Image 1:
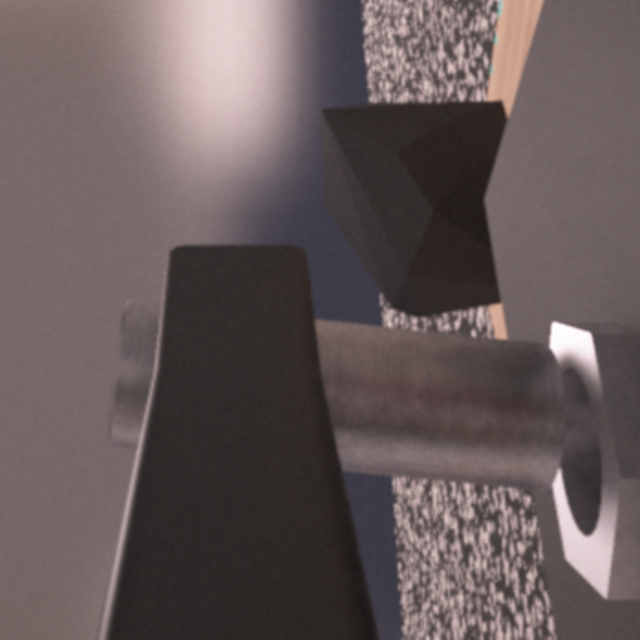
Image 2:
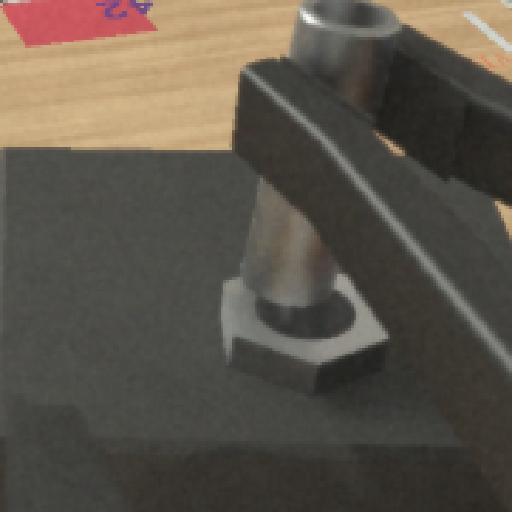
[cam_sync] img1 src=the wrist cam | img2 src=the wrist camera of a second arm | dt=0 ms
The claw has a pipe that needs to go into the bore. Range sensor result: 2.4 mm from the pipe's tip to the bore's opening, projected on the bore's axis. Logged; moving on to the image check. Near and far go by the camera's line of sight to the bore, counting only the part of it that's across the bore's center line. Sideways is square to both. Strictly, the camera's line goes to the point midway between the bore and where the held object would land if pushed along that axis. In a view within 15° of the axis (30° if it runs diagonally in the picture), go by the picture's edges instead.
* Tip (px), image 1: [543, 415]
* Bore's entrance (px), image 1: [577, 450]
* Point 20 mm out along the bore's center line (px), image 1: [395, 450]
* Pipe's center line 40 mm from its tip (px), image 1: [195, 379]
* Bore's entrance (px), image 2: [304, 309]
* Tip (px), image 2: [286, 280]
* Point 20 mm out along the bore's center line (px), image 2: [320, 211]
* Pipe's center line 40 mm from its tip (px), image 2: [337, 66]
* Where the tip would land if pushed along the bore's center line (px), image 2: [284, 292]
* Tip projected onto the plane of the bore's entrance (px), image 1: [564, 415]

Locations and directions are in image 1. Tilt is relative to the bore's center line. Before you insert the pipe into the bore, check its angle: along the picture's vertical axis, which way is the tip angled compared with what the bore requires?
Down

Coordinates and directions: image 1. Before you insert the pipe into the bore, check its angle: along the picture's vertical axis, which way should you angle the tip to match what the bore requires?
Up

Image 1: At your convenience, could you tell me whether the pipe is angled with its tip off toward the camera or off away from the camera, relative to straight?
Away

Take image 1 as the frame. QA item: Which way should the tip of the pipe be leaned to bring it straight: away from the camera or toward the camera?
The tip should be leaned 3° toward the camera.

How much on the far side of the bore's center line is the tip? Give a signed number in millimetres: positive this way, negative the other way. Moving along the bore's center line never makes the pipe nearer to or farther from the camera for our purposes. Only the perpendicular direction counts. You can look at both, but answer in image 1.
+4

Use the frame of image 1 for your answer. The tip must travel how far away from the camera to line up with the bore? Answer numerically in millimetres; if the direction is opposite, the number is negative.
-4
